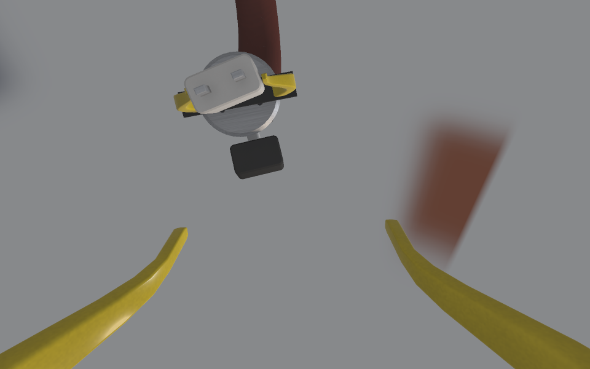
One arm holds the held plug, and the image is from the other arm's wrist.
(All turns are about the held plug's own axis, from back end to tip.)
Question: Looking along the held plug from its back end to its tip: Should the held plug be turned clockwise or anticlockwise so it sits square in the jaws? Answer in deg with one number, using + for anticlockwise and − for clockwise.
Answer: 11.3
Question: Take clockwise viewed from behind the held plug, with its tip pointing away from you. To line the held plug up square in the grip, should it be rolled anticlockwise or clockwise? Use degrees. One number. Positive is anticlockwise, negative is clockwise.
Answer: 11.3
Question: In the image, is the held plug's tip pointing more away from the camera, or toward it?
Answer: toward
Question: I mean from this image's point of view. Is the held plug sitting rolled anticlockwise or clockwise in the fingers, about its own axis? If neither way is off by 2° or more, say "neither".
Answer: anticlockwise
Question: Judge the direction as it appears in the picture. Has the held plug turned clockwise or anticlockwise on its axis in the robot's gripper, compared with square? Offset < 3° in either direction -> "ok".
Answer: anticlockwise
